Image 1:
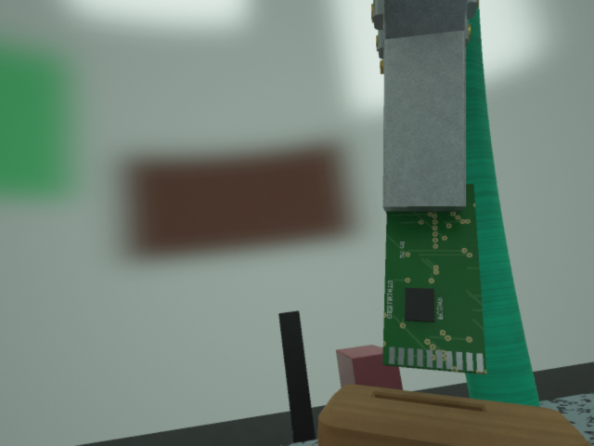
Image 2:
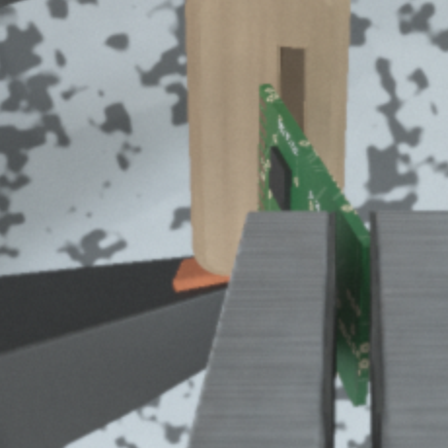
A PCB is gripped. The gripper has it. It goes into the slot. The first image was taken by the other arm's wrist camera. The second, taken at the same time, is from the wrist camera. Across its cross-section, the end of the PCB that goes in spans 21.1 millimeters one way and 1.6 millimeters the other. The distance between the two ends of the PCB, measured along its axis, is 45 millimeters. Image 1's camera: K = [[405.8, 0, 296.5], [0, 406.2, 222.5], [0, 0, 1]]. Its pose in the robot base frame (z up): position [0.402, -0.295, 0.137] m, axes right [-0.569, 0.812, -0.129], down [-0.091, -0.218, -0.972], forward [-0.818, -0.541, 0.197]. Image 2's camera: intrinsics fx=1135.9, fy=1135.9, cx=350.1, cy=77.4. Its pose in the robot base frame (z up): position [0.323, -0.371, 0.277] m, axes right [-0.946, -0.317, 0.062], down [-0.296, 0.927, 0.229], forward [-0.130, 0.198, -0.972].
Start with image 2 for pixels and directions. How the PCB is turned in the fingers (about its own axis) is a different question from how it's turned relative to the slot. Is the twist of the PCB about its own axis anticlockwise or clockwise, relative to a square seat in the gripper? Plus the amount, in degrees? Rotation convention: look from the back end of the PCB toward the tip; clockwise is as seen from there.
clockwise, 3°

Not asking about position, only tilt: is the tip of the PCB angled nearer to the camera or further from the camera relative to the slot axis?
further

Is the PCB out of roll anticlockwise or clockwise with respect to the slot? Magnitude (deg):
clockwise, 1°

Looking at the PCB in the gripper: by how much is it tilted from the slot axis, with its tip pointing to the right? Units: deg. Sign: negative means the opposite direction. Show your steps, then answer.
Tip at [263, 151]
30 mm back along its center line: [325, 259]
If it were straight, that would be at [245, 266]
The difference has a component of 78.0 px to the right
At about 8.32 px/mm, that's 78.0 / 8.32 = 9.4 mm
Its back end leans asin(9.4 / 30) = 18° that way, so its tip points to the left
=> -18

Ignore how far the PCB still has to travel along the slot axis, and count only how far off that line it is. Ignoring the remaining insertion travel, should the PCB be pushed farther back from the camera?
No.

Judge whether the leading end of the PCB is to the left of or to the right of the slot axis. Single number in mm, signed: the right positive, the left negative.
-3.5

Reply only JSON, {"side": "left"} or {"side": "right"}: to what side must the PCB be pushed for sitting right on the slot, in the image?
{"side": "right"}

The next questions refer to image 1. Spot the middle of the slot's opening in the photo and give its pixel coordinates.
[426, 400]

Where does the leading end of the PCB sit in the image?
[432, 369]

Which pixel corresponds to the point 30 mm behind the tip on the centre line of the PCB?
[430, 240]

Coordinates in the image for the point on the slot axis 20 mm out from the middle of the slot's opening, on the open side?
[426, 310]

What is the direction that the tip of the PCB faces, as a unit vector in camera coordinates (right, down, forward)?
[-0.11, 0.91, -0.39]

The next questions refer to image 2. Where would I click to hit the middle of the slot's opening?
[291, 120]

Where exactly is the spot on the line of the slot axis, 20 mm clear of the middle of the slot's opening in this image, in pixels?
[284, 185]

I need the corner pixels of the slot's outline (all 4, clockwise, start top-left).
[280, 48], [305, 49], [302, 188], [278, 187]

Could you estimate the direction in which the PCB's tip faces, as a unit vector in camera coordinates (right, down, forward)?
[-0.32, -0.38, 0.87]

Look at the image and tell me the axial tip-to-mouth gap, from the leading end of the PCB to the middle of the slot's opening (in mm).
7.8 mm

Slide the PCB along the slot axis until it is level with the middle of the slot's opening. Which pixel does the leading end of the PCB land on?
[267, 127]

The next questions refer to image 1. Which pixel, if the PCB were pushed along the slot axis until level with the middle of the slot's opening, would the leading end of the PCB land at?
[432, 407]
